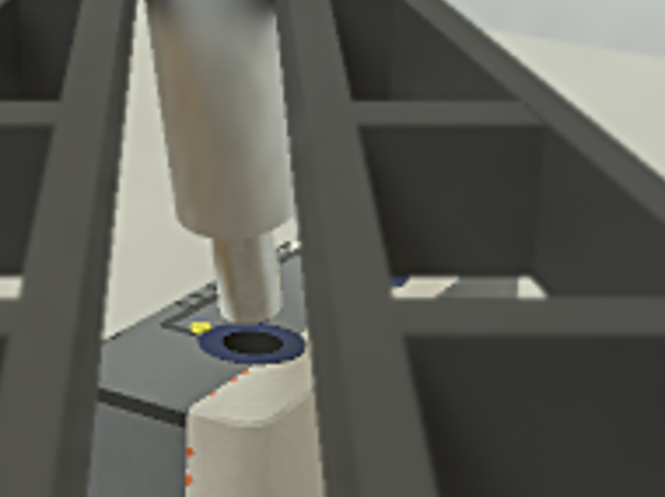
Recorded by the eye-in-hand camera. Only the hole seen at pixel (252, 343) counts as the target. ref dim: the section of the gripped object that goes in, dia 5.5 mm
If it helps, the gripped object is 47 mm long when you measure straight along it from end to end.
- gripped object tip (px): (252,312)
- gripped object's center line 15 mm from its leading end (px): (232,162)
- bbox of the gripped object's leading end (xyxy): [230, 299, 273, 326]
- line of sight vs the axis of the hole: 68.5°
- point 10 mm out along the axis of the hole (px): (256,239)
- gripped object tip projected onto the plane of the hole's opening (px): (249,385)

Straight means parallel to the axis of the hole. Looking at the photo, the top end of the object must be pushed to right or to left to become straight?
right

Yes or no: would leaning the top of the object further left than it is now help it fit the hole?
no

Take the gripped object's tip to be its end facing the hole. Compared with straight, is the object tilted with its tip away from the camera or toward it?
It's tilted with its tip away from the camera.

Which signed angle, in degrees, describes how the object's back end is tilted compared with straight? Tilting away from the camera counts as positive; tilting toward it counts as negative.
-15.5°

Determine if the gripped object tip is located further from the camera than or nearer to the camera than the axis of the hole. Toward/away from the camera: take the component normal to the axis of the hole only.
nearer

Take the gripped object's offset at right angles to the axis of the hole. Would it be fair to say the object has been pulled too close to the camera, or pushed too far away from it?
pulled
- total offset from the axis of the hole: 10 mm
